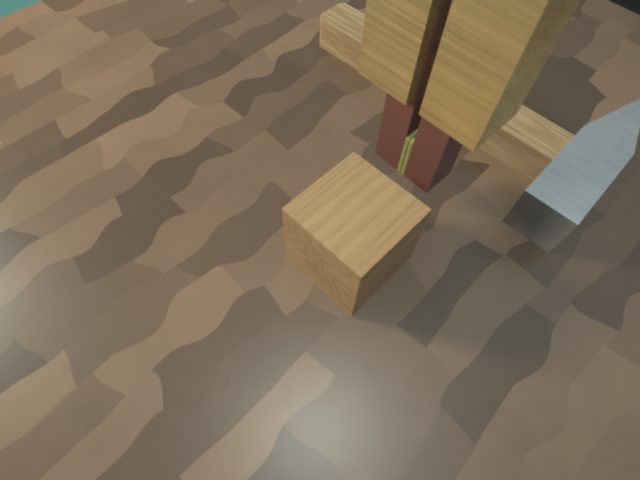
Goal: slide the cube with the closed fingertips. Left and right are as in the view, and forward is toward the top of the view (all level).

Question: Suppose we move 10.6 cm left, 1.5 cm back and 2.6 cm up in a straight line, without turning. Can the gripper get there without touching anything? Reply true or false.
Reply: false
